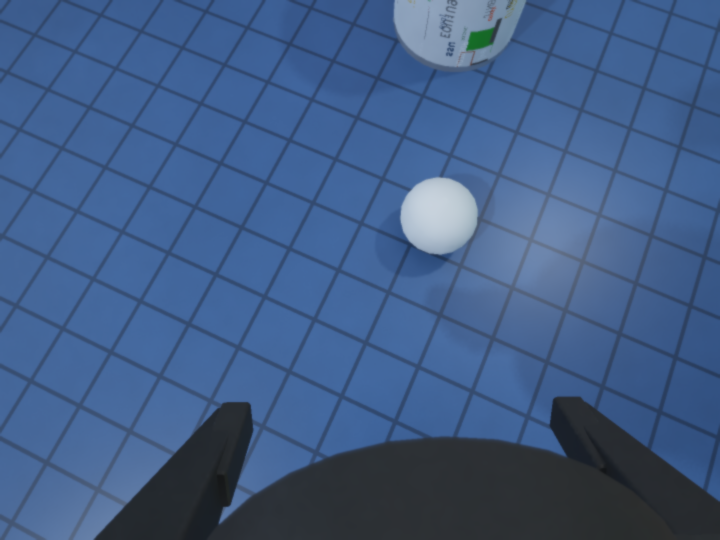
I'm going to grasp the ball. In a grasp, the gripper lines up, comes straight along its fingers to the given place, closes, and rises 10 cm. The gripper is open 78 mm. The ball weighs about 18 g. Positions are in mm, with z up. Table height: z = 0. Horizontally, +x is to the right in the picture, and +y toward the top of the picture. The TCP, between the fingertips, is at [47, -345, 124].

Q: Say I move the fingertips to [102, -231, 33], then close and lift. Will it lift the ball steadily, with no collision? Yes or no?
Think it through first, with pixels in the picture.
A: Open fingertips: [415, 173] and [573, 171]
Their height above the table: 33 mm
Way in: clear.
The fingers overlap it by 5 mm from their tips.
They only catch its edge, so the first finger pushes it aside.
Answer: No

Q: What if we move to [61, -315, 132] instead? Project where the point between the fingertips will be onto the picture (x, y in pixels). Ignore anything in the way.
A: [455, 296]

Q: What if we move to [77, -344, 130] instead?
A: [523, 411]
